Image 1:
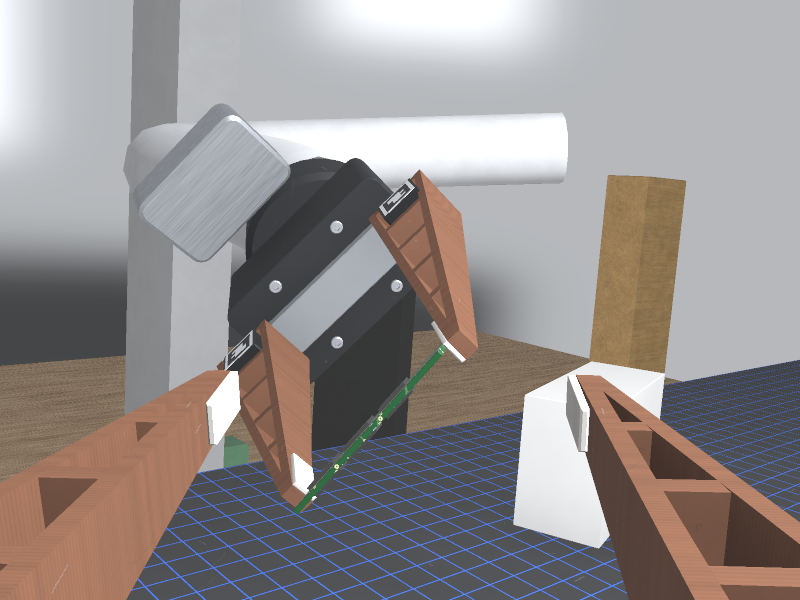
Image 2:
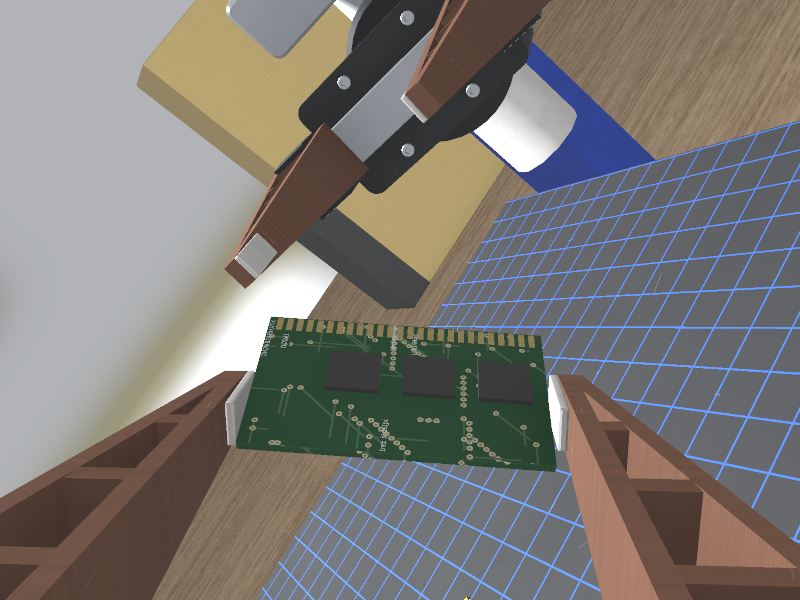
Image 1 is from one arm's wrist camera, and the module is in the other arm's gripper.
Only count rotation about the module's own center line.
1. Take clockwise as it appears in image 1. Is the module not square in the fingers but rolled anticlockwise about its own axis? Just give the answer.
yes
